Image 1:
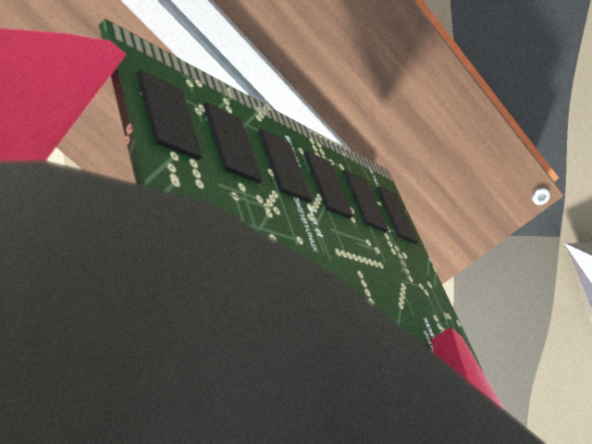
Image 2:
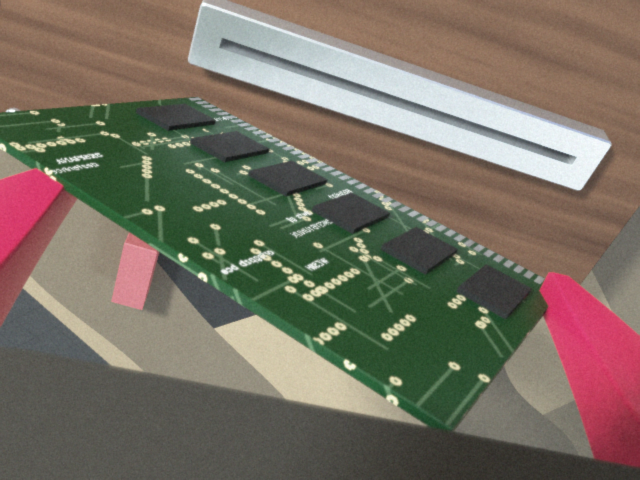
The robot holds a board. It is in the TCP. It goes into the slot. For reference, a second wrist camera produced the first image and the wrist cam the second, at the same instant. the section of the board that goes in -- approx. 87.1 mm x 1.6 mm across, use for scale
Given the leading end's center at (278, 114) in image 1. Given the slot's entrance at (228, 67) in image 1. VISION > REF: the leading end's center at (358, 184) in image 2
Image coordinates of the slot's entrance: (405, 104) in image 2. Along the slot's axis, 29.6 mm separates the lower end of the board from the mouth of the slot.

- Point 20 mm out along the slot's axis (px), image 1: (226, 90)
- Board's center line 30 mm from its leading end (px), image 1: (326, 236)
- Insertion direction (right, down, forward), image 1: [-0.07, -0.46, 0.88]
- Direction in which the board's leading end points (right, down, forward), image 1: [-0.30, -0.83, 0.47]
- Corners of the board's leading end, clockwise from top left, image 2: (205, 100), (552, 281), (548, 289), (203, 107)
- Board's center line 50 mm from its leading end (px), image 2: (195, 240)
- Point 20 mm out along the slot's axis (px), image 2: (410, 147)
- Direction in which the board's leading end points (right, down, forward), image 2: [0.51, -0.22, 0.83]
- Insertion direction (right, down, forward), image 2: [0.04, -0.60, 0.80]
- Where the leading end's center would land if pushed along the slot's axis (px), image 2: (358, 116)
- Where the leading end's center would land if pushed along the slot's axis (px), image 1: (273, 76)

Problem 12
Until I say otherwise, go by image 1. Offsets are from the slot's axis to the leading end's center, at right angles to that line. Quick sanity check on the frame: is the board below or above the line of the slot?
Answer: Below

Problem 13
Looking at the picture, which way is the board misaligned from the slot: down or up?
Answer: Down

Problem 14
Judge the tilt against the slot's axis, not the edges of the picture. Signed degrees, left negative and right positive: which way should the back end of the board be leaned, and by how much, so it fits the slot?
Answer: -15°

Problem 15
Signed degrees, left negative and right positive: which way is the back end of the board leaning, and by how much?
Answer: +15°

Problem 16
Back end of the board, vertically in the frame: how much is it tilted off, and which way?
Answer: 31°, down

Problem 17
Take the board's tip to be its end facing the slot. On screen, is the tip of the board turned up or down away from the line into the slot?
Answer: up

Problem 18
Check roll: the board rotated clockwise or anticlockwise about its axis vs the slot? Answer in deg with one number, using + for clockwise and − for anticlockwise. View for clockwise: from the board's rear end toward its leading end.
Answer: -4

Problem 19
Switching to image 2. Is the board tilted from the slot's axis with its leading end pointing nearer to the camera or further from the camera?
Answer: Further

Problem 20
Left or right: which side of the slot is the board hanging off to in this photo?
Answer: left

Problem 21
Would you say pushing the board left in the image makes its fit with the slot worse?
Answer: Yes
